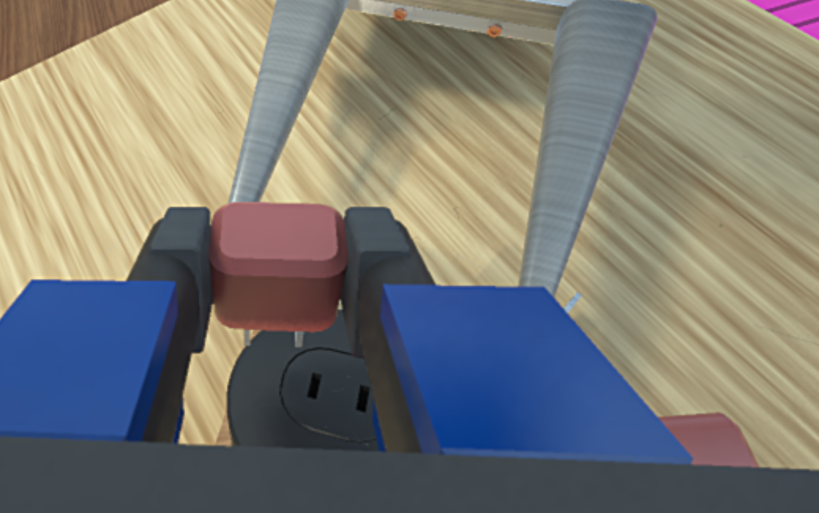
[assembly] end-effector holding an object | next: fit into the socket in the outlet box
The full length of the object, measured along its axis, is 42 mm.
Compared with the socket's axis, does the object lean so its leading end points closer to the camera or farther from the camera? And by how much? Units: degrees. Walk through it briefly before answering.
If it were straight, the object would be seen about 32° from end-on
It's seen about 29° from end-on
Its tail end leans 32 - 29 = 3° closer to the camera, so its leading end points farther from the camera
Final answer: Farther, 3°
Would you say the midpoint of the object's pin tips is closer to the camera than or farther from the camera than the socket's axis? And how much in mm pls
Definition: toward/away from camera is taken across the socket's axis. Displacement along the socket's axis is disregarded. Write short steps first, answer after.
Leading end at (272, 335), socket at (338, 392)
Gap along the axis ≈ 17.6 mm
Pushed straight in, it lands at (273, 371)
Its miss has a component of 13.9 px farther from the camera
Scale that way ≈ 3.44 px/mm
Offset = 13.9 / 3.44 = 4.0 mm
Final answer: Farther, 4.0 mm
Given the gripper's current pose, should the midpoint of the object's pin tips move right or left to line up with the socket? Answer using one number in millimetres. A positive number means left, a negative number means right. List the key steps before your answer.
Leading end at (272, 335), socket at (338, 392)
Gap along the axis ≈ 17.6 mm
Pushed straight in, it lands at (273, 371)
Its miss has a component of 66.2 px left
Scale that way ≈ 3.8 px/mm
Offset = 66.2 / 3.8 = 17.4 mm
Final answer: -17.4
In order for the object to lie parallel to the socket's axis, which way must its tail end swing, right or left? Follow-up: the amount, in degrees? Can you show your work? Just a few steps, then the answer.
Leading end at (272, 335)
30 mm back along its center line: (276, 265)
If it were straight, that would be at (270, 259)
The difference has a component of 6.2 px right
At about 4.71 px/mm, that's 6.2 / 4.71 = 1.3 mm
Its tail end leans asin(1.3 / 30) = 2° that way, so its leading end points left
Final answer: Left, 2°
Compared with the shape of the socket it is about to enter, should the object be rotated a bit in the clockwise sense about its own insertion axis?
Yes
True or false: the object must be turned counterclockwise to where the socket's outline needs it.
False
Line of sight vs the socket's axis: 28°
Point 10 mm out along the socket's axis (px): (341, 372)
